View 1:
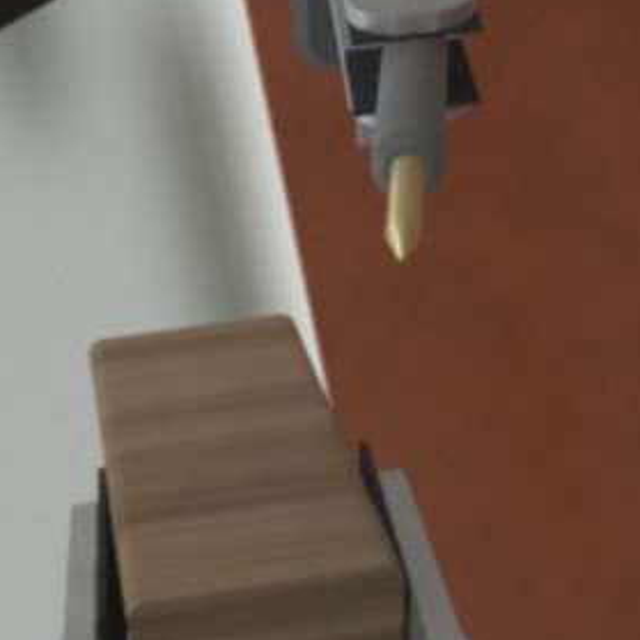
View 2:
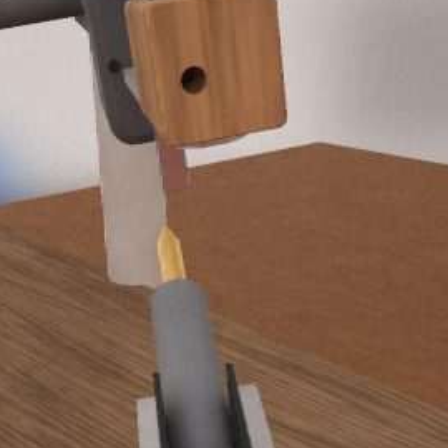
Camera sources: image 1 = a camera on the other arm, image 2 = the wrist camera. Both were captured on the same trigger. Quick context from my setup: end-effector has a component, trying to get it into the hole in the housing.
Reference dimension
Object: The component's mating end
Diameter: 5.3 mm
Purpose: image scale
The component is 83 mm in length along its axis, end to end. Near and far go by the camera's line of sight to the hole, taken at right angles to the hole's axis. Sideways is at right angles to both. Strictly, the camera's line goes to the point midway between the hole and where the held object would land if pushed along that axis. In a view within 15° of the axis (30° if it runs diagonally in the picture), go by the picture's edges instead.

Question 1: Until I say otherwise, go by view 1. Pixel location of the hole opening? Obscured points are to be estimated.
[205, 374]

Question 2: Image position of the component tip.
[402, 260]

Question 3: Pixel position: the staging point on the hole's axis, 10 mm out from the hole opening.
[196, 343]

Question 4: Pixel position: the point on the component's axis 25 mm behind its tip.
[406, 181]

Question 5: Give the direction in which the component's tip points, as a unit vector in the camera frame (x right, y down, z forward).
[-0.14, 0.70, -0.70]

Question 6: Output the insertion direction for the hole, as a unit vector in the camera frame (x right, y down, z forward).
[0.14, 0.63, -0.77]

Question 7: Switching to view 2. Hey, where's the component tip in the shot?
[165, 227]

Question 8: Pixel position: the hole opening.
[194, 80]

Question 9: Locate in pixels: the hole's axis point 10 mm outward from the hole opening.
[200, 84]

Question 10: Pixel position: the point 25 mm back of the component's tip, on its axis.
[175, 286]

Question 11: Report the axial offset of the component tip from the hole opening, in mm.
3.6 mm

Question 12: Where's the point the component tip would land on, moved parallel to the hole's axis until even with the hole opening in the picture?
[163, 223]

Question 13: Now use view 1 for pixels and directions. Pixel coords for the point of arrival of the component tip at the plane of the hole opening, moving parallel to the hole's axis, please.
[408, 270]

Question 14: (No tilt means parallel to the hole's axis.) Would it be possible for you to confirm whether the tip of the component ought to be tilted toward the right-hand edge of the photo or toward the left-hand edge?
It ought to be tilted toward the right-hand edge.

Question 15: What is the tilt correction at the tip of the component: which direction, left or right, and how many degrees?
Right, 17°

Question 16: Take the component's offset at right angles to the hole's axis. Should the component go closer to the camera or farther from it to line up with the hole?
Farther
